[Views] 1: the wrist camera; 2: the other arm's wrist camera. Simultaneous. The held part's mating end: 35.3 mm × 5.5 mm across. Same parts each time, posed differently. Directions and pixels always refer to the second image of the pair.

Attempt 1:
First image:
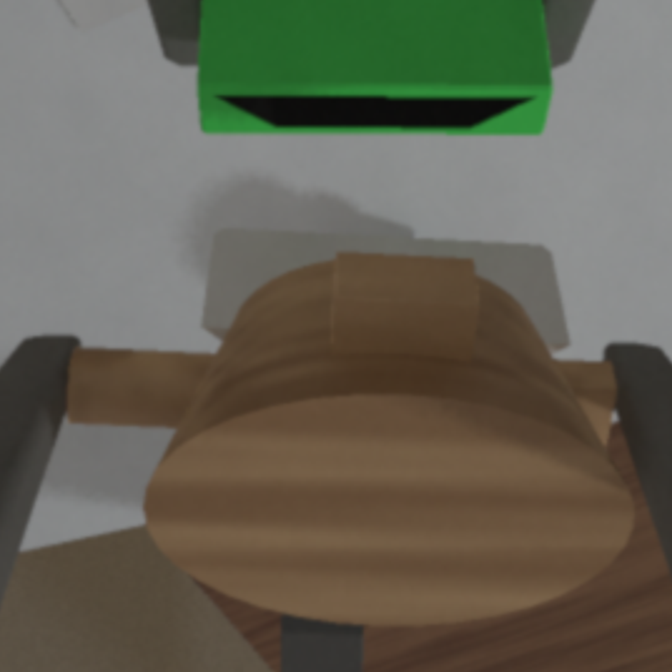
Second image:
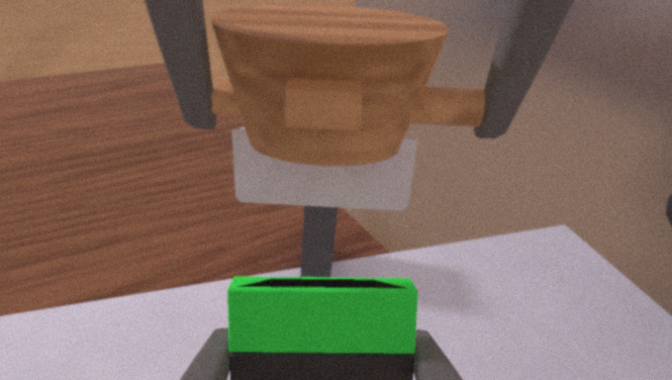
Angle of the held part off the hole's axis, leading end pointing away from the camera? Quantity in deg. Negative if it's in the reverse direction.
20
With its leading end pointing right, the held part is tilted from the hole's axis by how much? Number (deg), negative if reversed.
-1
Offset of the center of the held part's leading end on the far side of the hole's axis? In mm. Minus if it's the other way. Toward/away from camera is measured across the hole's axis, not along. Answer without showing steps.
2.3
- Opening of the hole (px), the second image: (322, 283)
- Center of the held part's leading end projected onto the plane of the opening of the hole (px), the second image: (321, 279)
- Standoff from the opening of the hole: 17.5 mm

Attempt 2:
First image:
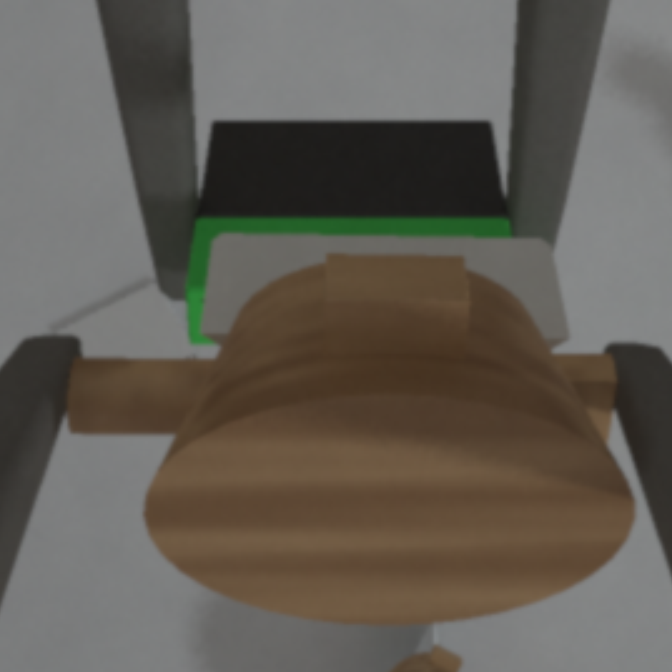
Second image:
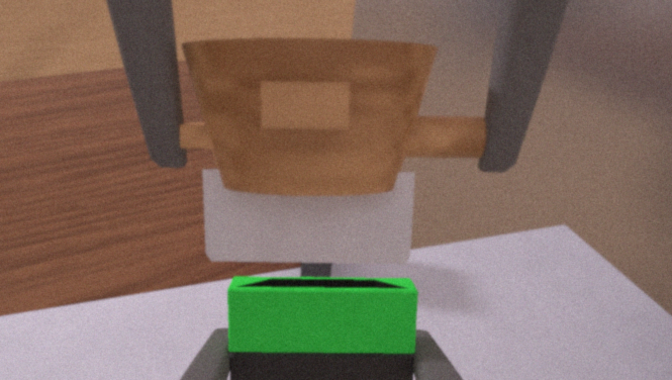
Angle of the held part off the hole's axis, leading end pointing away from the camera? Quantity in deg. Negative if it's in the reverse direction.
0
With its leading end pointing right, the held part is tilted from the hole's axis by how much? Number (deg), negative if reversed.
0
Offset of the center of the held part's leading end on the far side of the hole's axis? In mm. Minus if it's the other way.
-17.5
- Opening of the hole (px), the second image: (322, 283)
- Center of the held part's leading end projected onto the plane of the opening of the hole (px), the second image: (307, 313)
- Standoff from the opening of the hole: 10.5 mm
